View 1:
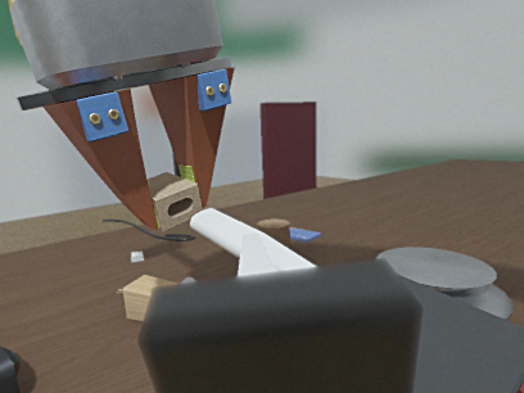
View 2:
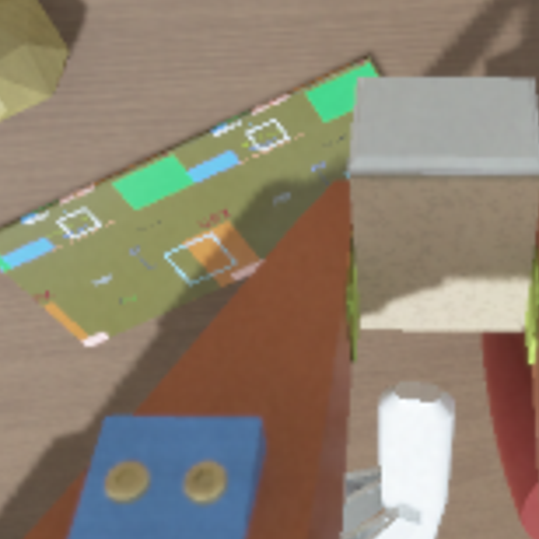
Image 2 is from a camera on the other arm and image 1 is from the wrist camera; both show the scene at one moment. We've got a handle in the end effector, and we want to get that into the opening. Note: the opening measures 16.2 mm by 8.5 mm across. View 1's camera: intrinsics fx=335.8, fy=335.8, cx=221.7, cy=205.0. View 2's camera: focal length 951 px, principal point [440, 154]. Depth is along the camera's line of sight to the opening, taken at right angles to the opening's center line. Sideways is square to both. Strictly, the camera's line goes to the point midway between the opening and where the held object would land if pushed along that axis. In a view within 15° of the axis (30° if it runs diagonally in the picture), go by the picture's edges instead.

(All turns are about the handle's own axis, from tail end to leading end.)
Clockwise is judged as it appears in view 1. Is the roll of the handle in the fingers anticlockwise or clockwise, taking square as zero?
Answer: Anticlockwise
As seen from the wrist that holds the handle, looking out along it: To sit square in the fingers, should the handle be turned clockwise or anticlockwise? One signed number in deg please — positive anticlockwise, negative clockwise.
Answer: -7
